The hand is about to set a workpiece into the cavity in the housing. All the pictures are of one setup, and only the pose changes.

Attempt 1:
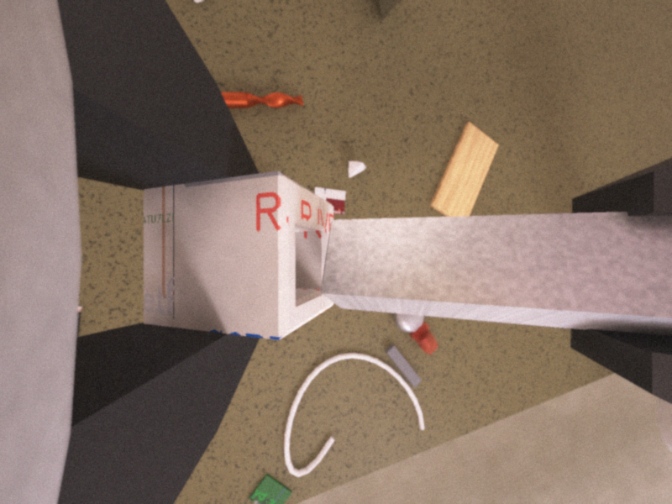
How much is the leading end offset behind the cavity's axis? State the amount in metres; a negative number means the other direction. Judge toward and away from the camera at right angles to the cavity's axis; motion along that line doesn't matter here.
-0.0014
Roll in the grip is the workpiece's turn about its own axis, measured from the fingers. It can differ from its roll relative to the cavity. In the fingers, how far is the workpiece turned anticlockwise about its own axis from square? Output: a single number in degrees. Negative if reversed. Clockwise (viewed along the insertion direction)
-22
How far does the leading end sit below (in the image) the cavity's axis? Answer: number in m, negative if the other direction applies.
0.0014
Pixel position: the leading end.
(335, 267)
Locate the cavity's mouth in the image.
(313, 260)
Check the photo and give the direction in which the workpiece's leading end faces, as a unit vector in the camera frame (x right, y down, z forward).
[-0.96, -0.01, 0.29]
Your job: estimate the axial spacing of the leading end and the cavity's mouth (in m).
0.0058

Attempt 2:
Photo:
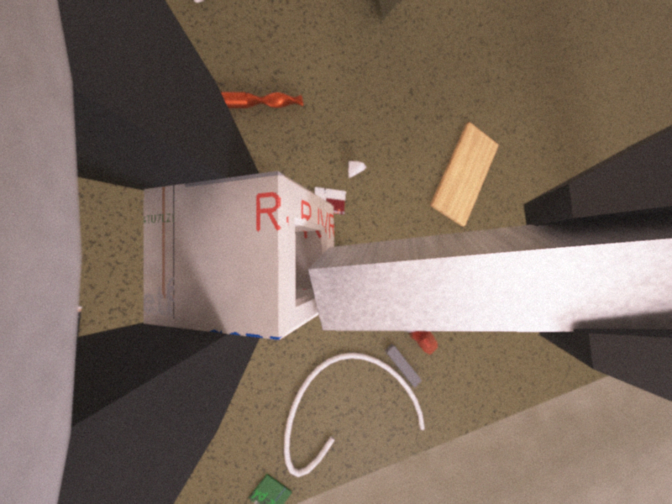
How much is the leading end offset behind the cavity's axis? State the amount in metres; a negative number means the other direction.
0.0045
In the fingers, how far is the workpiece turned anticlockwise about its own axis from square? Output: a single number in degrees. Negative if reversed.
19
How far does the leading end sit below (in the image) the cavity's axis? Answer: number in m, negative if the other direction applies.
0.0057
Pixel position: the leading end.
(325, 285)
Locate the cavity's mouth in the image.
(313, 260)
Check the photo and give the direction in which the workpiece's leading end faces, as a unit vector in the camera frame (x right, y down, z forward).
[-0.95, 0.10, 0.31]
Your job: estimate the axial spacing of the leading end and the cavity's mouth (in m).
0.0013

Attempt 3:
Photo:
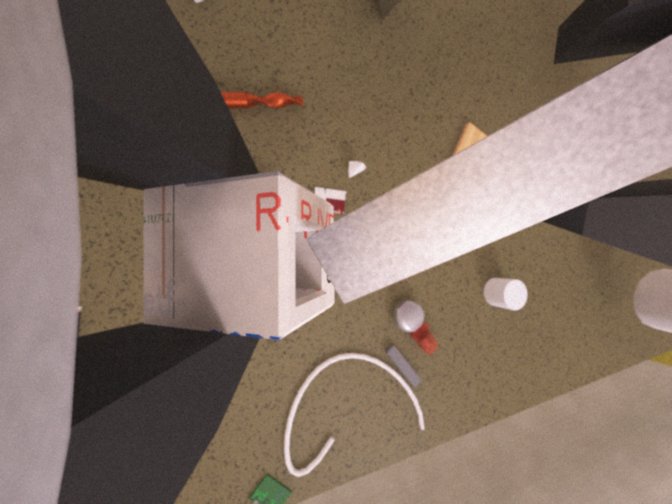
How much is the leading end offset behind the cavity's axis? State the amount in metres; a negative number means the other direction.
0.0001
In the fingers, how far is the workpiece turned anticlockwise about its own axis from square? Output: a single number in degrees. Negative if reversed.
-2
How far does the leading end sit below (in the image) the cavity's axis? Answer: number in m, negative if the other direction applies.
0.0000
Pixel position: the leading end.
(333, 260)
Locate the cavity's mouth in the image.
(313, 260)
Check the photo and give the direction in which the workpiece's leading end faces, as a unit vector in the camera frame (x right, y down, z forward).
[-0.84, 0.43, 0.32]
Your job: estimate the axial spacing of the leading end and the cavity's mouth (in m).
0.0047

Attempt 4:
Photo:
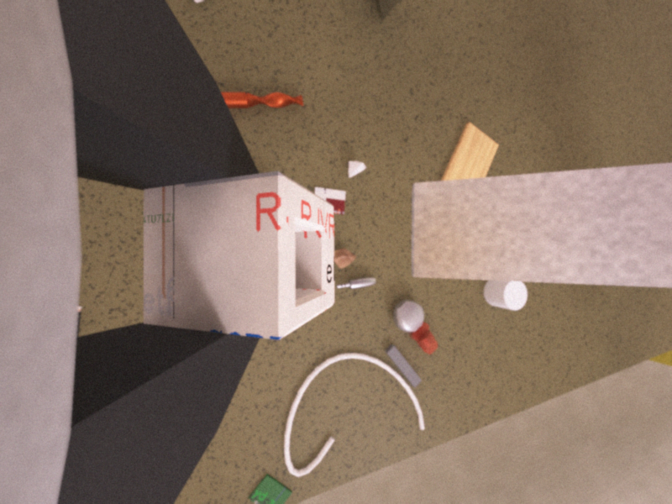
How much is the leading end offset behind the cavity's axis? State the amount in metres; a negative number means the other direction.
-0.0031
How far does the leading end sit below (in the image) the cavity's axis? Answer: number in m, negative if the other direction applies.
-0.0052
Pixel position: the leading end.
(411, 233)
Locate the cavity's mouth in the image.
(313, 260)
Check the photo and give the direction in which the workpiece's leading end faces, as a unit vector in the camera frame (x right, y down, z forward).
[-0.95, -0.01, 0.31]
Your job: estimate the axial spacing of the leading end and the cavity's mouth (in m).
0.0212
